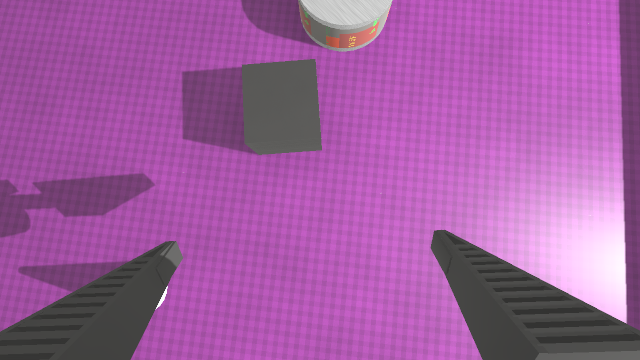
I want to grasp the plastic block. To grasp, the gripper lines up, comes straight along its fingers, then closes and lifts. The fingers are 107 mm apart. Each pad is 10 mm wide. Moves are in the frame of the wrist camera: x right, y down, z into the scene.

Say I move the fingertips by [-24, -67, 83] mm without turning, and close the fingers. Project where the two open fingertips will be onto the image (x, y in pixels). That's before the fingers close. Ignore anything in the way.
[209, 130] and [351, 123]

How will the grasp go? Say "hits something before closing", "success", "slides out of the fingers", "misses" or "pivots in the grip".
slides out of the fingers

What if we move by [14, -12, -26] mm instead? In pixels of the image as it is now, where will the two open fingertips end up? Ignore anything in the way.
[179, 235] and [512, 221]

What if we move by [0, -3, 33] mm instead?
[213, 228] and [405, 220]

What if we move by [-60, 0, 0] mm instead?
[40, 249] and [289, 239]

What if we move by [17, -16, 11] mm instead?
[229, 208] and [458, 198]
